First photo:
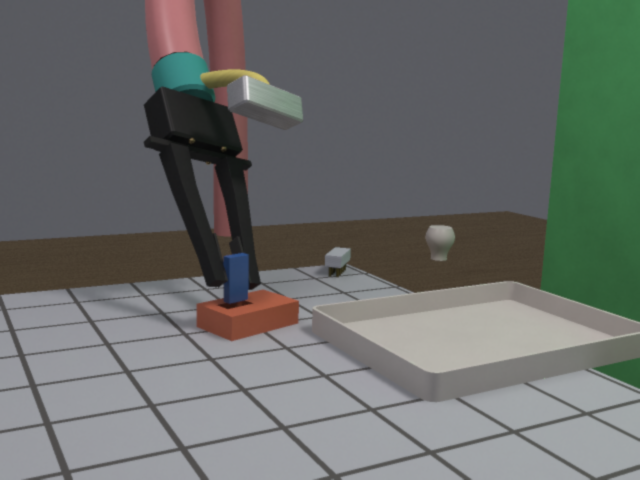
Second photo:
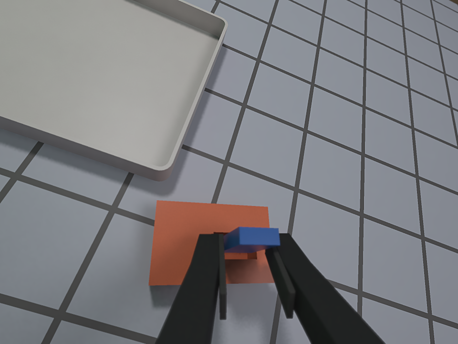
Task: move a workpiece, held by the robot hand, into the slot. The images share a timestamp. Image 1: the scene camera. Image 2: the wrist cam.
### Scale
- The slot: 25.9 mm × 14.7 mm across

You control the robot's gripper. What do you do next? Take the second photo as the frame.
It's lined up and straight, so slide it straight in.
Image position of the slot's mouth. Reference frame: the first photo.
[235, 304]
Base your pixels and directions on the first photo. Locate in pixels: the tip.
[235, 300]
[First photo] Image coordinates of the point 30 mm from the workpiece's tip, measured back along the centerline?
[236, 263]
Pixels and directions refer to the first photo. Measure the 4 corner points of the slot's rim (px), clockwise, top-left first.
[216, 305], [242, 299], [253, 303], [227, 309]
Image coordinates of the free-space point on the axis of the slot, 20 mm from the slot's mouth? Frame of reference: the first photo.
[235, 279]
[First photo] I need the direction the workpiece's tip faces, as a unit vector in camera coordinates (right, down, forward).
[-0.03, 0.98, 0.20]
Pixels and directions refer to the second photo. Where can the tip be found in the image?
[235, 245]
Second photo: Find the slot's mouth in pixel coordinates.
[235, 245]
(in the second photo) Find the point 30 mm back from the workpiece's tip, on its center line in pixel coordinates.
[254, 238]
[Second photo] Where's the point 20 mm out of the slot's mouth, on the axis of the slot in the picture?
[246, 241]
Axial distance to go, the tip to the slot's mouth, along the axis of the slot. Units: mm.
2.7 mm
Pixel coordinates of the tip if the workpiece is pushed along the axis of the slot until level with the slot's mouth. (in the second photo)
[233, 246]
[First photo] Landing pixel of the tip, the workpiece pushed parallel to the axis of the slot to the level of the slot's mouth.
[235, 303]
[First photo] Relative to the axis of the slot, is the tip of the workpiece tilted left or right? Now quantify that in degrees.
0 deg
